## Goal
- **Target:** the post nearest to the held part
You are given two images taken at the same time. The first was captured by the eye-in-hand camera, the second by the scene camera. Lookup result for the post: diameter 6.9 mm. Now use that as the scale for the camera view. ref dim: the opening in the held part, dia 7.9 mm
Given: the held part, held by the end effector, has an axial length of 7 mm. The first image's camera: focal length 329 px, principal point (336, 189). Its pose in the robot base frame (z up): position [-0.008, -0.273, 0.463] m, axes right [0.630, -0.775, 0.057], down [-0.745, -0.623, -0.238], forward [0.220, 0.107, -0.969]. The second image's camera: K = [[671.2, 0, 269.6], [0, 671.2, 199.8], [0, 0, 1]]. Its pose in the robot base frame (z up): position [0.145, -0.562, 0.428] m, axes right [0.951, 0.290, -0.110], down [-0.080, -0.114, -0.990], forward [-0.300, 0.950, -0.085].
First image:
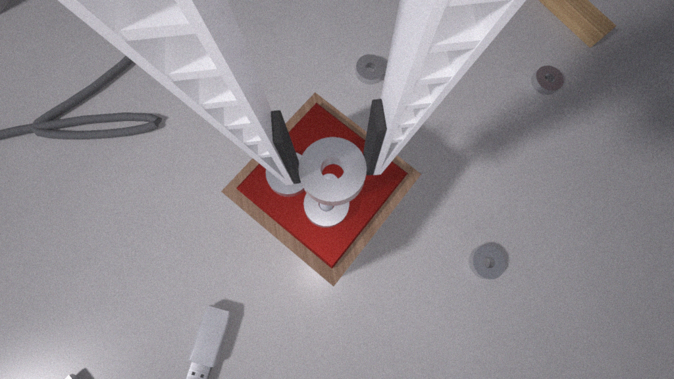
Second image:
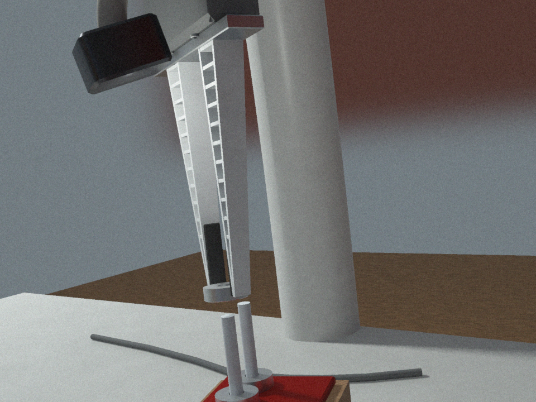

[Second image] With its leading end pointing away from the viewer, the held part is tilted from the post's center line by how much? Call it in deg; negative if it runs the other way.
-4.3
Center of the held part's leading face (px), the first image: (333, 174)
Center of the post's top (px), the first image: (329, 182)
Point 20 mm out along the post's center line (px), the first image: (331, 165)
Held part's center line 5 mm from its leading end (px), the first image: (332, 170)
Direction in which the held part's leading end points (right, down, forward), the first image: [0.01, 0.26, 0.96]
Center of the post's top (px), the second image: (227, 315)
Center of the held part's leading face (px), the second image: (226, 298)
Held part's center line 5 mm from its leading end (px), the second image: (225, 288)
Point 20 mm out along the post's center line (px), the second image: (222, 276)
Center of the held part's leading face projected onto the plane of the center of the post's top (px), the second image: (228, 316)
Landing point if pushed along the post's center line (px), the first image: (331, 181)
